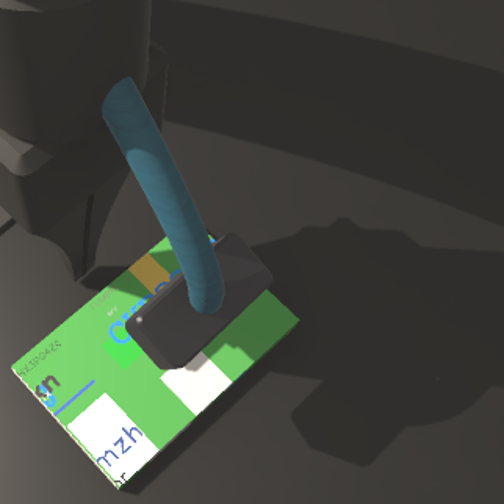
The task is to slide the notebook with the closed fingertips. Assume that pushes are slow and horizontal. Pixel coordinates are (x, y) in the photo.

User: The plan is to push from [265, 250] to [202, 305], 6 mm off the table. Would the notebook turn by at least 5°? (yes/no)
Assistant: no
